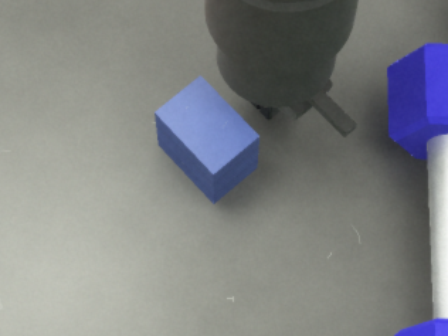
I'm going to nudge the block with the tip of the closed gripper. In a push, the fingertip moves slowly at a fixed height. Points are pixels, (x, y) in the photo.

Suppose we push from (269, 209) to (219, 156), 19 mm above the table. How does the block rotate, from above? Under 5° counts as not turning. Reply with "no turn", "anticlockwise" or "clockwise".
no turn
